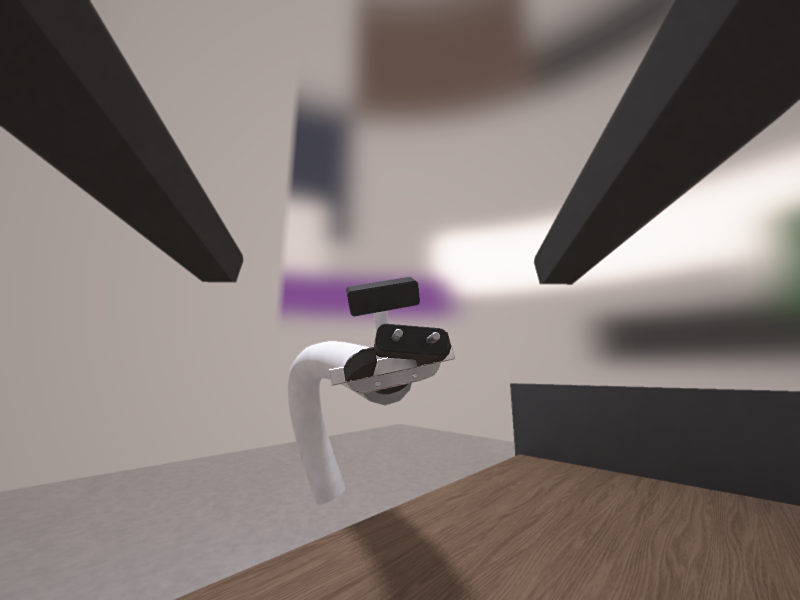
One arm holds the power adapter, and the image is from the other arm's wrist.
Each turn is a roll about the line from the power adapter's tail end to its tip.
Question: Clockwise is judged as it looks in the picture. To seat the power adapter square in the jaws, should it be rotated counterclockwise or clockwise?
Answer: counterclockwise
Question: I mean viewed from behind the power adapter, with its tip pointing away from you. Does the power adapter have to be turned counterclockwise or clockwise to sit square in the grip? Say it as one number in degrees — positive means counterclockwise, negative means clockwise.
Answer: -16
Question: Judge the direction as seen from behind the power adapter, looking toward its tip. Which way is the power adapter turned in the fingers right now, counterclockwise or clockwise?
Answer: counterclockwise
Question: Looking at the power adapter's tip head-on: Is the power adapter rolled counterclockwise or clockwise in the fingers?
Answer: clockwise
